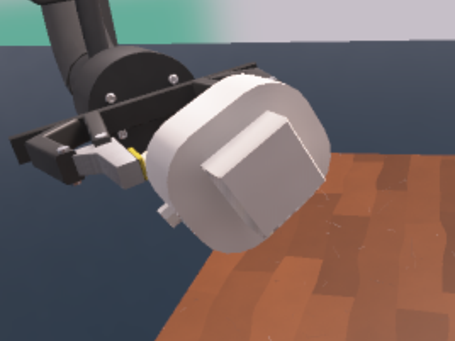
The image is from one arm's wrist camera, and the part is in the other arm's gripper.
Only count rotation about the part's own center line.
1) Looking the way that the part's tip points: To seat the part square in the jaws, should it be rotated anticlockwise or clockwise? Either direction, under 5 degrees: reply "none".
anticlockwise
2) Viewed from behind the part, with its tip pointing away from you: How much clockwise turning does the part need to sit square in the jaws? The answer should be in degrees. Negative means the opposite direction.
-20
